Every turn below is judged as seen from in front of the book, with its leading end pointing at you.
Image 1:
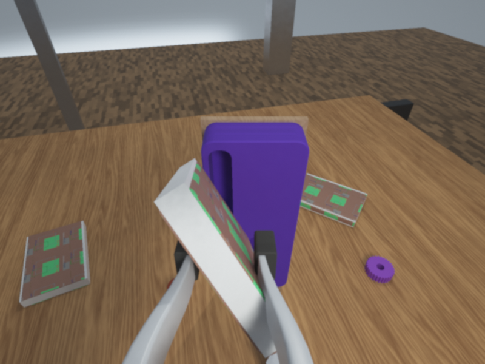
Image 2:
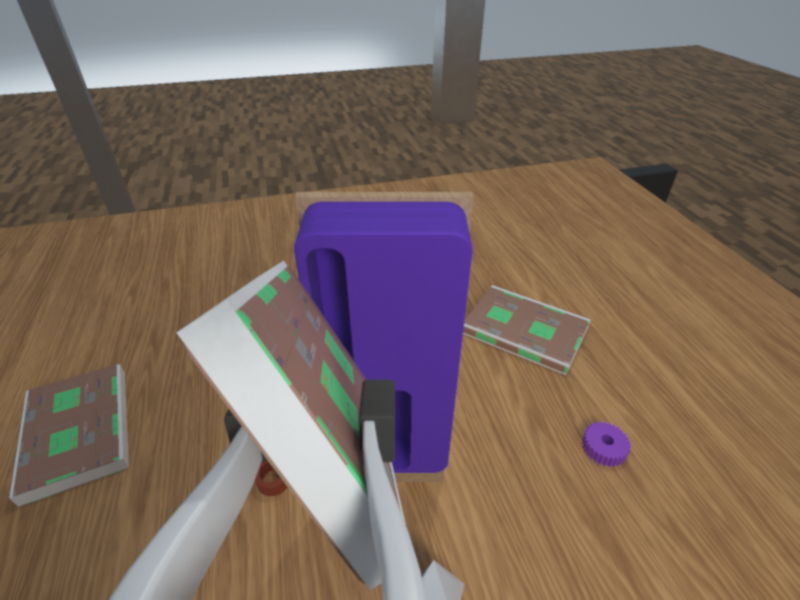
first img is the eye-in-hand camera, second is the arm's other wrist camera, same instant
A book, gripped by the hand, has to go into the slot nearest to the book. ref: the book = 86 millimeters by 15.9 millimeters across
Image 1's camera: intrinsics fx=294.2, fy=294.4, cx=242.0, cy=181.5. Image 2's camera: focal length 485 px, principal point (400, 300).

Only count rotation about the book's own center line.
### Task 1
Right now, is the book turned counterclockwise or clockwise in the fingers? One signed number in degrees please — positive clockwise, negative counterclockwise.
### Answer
+32
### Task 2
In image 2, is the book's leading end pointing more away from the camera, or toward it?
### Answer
Away
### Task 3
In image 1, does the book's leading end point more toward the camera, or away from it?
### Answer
Away
